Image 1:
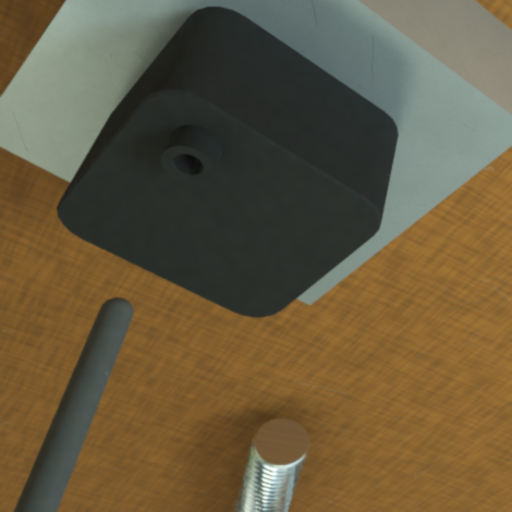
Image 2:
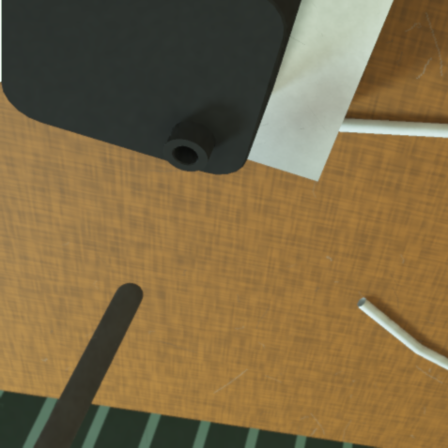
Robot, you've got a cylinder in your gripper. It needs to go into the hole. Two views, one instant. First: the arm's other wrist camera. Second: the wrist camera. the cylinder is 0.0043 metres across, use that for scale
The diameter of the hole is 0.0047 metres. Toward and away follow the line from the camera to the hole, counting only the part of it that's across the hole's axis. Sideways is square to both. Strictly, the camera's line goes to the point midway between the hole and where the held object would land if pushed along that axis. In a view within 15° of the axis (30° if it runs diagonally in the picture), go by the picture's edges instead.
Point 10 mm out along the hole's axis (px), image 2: (169, 190)
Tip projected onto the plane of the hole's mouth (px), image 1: (187, 155)

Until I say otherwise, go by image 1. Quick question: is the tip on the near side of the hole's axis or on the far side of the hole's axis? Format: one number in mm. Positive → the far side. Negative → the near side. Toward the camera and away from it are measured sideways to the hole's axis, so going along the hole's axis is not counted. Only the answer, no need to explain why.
-2.1

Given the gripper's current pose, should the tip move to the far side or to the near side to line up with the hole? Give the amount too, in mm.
Far side, 2.1 mm
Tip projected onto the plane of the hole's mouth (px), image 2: (189, 164)
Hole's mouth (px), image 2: (185, 155)
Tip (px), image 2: (134, 285)
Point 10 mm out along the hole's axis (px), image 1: (168, 207)
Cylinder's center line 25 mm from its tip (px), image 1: (53, 467)

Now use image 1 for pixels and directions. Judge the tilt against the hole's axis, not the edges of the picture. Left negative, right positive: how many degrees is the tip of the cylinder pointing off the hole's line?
-2°

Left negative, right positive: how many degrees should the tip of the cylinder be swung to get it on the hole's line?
2°

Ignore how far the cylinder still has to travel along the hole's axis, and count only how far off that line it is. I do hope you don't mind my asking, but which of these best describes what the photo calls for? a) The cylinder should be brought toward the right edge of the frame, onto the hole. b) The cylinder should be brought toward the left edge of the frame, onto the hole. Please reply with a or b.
a

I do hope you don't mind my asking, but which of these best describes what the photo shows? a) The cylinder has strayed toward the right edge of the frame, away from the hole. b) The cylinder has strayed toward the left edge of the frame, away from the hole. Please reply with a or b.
b

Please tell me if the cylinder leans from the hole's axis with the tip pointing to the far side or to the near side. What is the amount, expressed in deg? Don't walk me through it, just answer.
Near side, 1 degree

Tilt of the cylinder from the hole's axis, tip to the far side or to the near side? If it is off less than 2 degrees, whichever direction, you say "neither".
neither
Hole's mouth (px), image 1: (187, 165)
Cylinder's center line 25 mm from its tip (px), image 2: (65, 420)
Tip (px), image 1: (121, 300)
